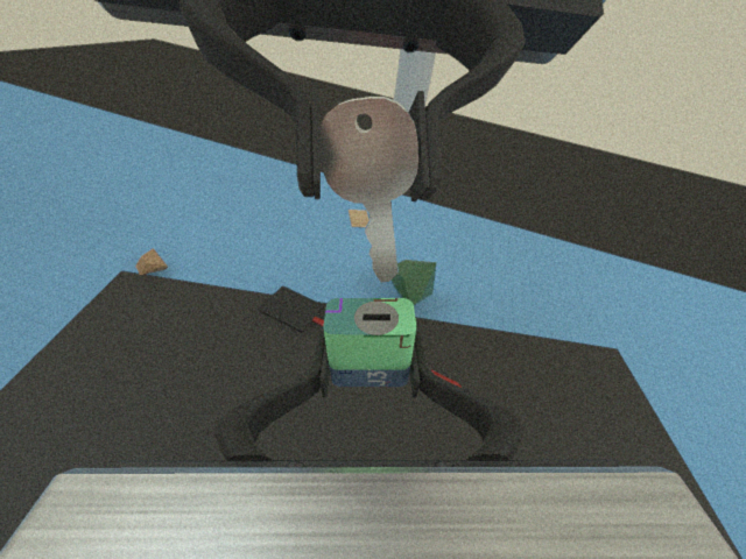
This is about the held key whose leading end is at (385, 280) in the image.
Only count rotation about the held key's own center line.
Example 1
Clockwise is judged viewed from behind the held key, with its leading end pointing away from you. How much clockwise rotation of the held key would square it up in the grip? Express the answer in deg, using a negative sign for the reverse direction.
-14.1
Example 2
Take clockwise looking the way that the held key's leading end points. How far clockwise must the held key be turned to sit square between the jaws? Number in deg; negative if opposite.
-14.1
